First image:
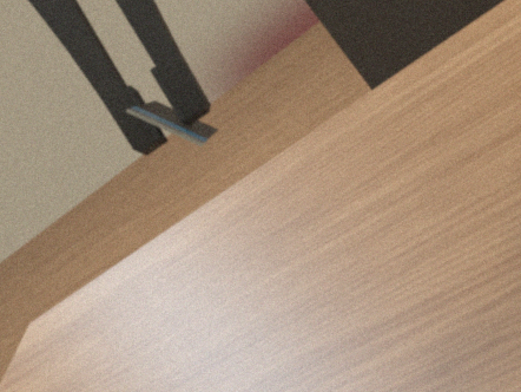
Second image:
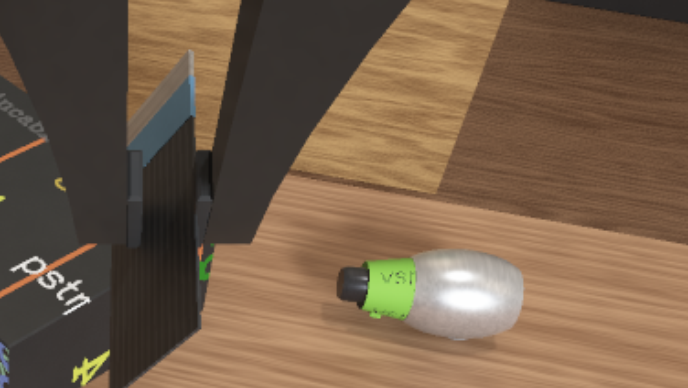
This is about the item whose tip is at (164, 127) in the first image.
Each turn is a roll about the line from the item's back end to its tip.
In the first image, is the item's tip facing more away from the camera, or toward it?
Toward
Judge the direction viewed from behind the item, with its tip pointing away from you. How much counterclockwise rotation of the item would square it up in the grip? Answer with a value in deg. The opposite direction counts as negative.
31
